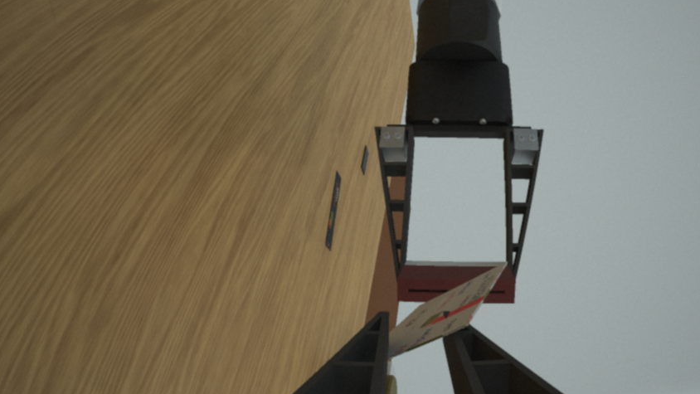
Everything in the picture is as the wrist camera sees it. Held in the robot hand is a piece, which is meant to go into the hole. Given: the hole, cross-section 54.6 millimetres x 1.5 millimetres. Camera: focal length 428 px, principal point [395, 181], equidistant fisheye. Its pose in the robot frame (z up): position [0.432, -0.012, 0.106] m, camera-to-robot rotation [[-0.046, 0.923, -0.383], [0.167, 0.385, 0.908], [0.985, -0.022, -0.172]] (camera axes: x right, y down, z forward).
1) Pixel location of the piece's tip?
[461, 285]

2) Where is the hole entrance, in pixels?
[456, 291]

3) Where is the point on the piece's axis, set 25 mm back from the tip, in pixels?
[448, 300]

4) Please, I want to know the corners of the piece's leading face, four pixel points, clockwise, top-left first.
[421, 304], [504, 262], [505, 264], [422, 305]

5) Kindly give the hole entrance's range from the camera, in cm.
24.3 cm

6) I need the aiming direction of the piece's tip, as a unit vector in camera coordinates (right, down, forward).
[0.39, -0.05, 0.92]

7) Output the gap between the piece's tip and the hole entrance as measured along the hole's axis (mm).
18

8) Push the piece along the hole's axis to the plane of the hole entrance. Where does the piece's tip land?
[461, 277]

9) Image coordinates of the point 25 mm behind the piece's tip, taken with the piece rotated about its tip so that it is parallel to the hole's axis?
[462, 299]

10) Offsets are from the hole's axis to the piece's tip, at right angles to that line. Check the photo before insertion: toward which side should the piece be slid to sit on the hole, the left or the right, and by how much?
The left, 3 mm

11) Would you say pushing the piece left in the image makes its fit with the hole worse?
No

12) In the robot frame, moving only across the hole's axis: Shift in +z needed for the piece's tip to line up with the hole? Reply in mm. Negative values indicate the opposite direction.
-3

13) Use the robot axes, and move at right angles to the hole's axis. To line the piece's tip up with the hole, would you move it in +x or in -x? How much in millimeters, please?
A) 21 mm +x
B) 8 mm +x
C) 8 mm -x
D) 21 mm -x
B

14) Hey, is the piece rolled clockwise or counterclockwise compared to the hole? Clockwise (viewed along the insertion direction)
Counterclockwise

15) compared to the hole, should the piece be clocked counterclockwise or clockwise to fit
clockwise

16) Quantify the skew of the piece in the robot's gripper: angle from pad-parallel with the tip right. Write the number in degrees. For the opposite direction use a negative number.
22

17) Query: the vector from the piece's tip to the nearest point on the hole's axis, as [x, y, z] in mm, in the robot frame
[7.8, 3.4, -2.8]

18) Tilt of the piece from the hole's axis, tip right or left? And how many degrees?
15 degrees right

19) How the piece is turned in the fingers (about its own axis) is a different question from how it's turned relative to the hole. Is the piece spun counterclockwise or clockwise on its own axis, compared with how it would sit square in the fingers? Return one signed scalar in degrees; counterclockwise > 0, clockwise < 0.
32

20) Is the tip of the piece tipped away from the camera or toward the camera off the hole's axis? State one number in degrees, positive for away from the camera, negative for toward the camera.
0

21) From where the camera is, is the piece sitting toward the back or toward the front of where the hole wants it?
front

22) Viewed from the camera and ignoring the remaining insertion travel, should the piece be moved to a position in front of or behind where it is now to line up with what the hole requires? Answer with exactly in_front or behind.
behind
